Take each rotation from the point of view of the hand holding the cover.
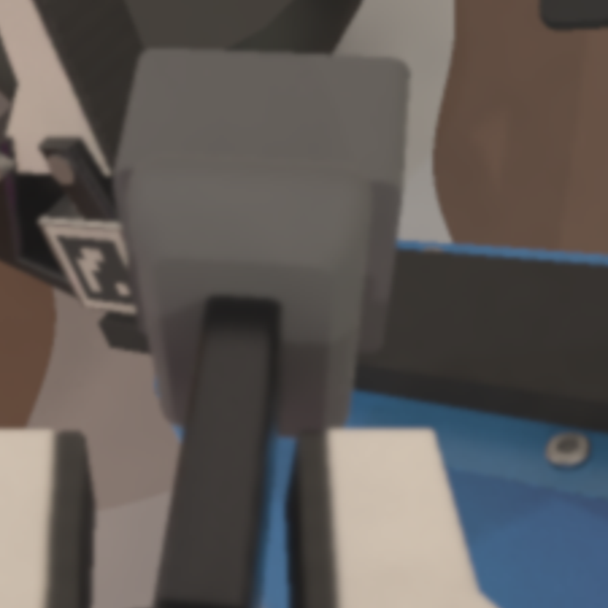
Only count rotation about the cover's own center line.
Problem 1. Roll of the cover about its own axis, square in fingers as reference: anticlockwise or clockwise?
anticlockwise
